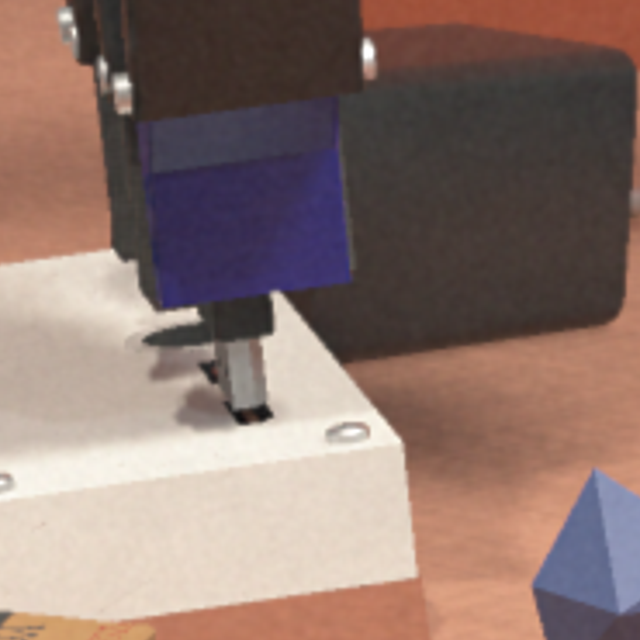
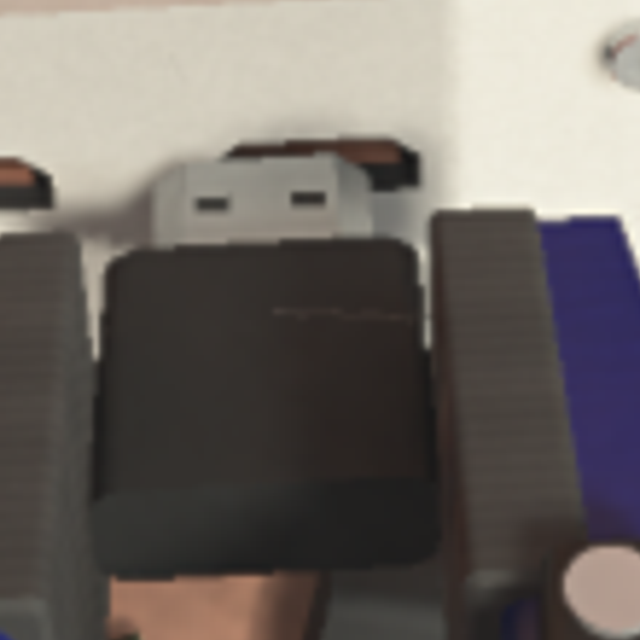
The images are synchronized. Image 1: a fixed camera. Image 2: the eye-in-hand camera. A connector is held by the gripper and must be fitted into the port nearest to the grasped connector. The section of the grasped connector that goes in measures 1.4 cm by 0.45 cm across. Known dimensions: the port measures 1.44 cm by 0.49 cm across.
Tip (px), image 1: (244, 396)
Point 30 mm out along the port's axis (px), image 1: (222, 170)
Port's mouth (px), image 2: (314, 167)
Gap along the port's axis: 0.1 cm
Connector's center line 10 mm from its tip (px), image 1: (235, 317)
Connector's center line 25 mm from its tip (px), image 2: (266, 492)
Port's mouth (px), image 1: (250, 411)
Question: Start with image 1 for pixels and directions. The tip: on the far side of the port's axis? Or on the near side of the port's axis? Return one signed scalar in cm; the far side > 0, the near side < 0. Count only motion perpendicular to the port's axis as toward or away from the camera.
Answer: +0.3
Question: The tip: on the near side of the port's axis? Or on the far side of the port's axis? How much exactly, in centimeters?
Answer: Far side, 0.3 cm
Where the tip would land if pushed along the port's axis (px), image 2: (262, 170)
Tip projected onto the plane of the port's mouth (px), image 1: (245, 405)
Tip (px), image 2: (262, 181)
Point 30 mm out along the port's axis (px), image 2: (330, 547)
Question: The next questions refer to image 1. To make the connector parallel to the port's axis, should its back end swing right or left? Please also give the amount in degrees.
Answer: 0 degrees
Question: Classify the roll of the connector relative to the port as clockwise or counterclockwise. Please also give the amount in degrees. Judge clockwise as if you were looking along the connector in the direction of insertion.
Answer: 0 degrees
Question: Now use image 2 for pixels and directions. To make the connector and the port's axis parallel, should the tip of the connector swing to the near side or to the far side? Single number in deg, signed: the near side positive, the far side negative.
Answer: 0
